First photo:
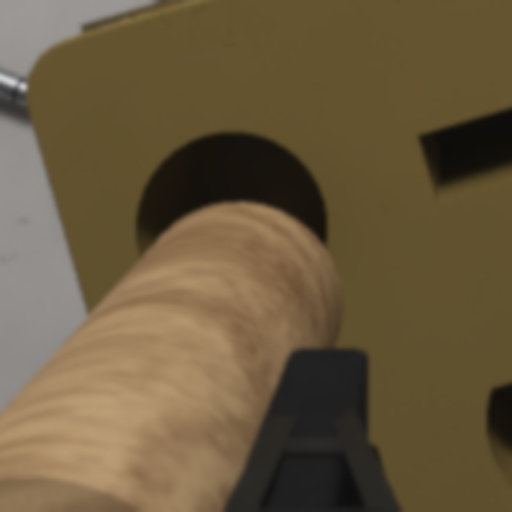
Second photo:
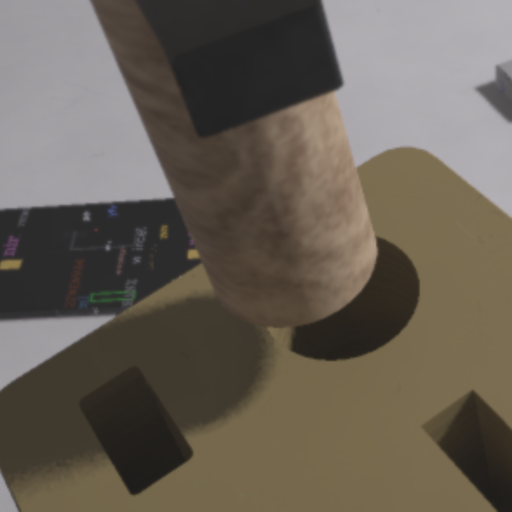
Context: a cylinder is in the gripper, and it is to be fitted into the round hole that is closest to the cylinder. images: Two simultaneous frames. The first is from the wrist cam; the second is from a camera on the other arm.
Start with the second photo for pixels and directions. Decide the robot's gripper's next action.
Move the cylinder 6 mm right and 4 mm away from the camera. Then guide it straight in.
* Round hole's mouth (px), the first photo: [231, 227]
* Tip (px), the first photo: [238, 307]
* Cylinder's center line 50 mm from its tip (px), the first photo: [132, 492]
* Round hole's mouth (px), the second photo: [339, 293]
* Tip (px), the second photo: [292, 258]
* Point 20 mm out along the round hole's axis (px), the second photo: [317, 217]
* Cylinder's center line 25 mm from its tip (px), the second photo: [254, 150]
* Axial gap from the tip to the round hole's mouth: 17 mm
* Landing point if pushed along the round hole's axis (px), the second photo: [313, 322]
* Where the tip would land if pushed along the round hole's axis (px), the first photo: [259, 269]
